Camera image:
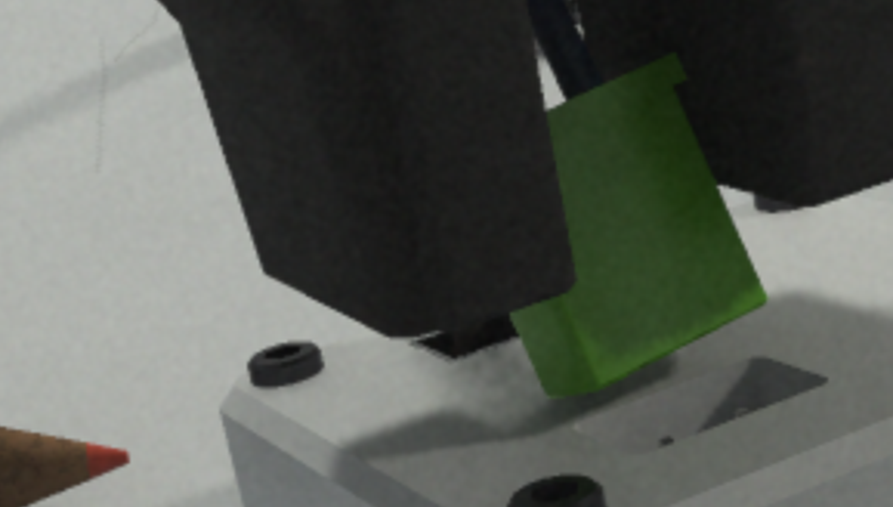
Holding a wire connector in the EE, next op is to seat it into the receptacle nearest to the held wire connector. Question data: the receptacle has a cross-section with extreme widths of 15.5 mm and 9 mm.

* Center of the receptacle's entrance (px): (700, 403)
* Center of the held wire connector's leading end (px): (658, 351)
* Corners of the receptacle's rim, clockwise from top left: (566, 426), (758, 354), (835, 380), (636, 457)
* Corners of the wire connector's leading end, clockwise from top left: (544, 400), (716, 312), (774, 300), (594, 393)
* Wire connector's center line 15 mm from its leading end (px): (568, 152)
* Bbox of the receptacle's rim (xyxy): [566, 354, 835, 457]
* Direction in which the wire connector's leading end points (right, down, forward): [0.41, 0.91, 0.03]
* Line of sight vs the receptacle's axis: 70°
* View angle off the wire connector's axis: 83°
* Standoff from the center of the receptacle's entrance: 0.20 cm
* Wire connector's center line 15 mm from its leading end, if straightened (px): (618, 141)
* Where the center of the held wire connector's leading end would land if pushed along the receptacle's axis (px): (663, 378)

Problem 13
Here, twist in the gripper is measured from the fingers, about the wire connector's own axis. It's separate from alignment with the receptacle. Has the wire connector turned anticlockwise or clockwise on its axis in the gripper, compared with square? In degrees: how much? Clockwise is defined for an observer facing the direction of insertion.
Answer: Clockwise, 1°

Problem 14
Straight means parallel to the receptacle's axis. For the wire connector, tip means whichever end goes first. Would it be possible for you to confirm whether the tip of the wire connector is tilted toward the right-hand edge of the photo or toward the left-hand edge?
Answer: It is tilted toward the right-hand edge.

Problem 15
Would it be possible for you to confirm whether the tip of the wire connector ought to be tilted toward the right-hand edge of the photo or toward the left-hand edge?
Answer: It ought to be tilted toward the left-hand edge.

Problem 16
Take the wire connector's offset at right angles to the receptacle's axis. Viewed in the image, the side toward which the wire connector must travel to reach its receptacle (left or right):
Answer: Right

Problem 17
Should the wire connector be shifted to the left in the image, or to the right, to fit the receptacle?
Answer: It should be shifted to the right.

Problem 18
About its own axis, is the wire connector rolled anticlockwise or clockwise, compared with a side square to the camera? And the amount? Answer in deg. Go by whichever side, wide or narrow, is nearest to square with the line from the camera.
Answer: Anticlockwise, 25°

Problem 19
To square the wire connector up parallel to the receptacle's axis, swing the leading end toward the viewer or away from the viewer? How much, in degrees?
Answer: Away, 11°

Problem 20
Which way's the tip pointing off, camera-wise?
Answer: Toward the camera.

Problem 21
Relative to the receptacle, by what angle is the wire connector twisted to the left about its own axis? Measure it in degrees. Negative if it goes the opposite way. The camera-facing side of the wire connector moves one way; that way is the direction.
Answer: 0

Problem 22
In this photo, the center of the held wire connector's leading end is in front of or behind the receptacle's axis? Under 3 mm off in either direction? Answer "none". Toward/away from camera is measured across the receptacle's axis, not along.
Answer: Behind

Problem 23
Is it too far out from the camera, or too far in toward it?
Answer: Too far out from the camera, 6.3 mm.
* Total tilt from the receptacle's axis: 17°
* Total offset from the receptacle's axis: 0.66 cm
